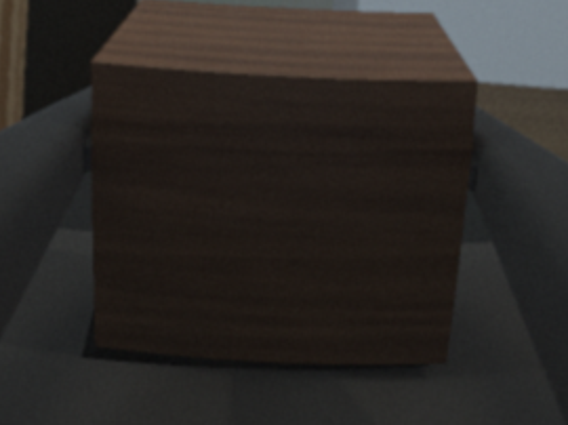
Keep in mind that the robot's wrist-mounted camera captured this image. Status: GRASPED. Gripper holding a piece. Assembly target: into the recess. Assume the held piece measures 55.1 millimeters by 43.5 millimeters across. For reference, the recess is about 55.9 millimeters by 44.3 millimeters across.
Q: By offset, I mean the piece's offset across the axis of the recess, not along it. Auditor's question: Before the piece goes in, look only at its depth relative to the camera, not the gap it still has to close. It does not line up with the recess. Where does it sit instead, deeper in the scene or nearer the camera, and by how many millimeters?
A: Nearer the camera, 2 mm

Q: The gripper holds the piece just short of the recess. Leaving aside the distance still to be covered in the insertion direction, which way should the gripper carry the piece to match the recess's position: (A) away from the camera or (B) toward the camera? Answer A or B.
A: A

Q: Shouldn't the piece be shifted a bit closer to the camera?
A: No

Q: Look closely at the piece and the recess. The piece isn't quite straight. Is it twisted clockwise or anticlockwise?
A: clockwise

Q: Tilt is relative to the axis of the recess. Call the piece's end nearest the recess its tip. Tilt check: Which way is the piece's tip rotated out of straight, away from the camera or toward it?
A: The tip is rotated 7° away from the camera.

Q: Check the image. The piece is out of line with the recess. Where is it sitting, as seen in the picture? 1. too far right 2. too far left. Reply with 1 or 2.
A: 1

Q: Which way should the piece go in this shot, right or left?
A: It should go left.
